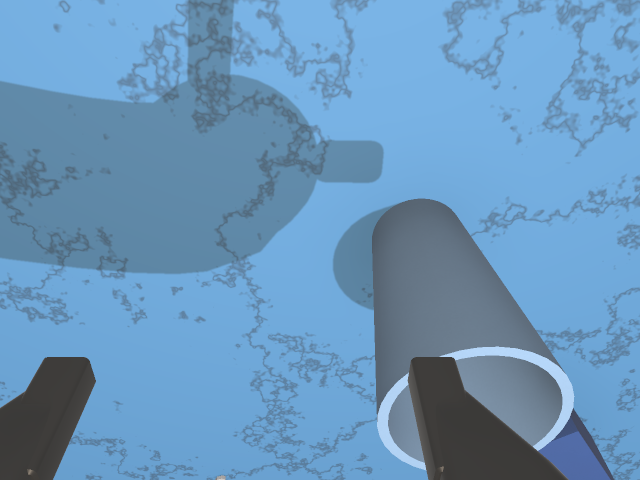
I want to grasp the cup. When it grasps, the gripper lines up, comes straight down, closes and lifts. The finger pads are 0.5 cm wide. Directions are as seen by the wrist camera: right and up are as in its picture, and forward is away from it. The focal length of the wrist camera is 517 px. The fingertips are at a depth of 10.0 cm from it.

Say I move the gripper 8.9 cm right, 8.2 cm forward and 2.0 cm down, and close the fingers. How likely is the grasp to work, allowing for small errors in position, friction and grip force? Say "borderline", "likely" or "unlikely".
likely

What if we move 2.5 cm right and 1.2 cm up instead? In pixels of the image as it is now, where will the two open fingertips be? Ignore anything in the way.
(224, 306) and (537, 307)
